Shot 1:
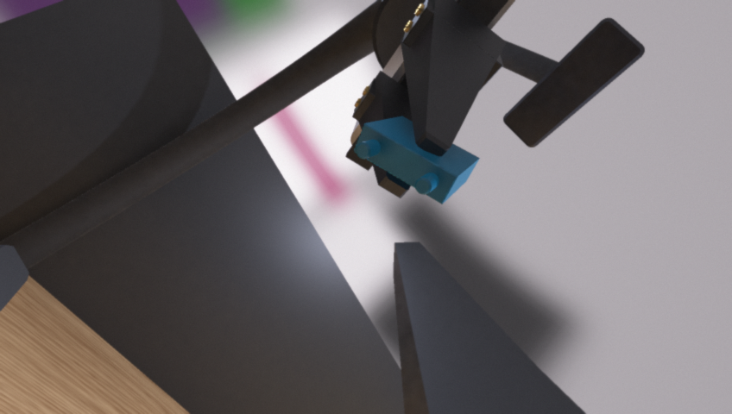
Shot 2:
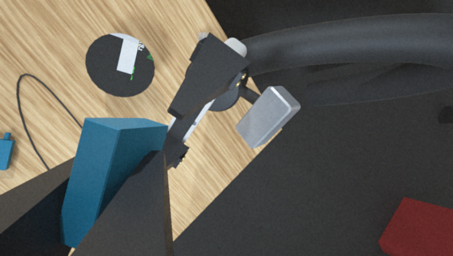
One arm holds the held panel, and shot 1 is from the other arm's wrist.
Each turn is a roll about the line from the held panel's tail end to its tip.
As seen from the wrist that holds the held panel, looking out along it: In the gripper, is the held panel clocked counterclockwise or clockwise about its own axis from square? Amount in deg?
Clockwise, 17°
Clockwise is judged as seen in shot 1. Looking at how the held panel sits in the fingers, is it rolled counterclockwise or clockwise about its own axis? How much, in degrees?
Counterclockwise, 17°
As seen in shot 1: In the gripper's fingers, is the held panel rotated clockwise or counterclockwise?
Counterclockwise
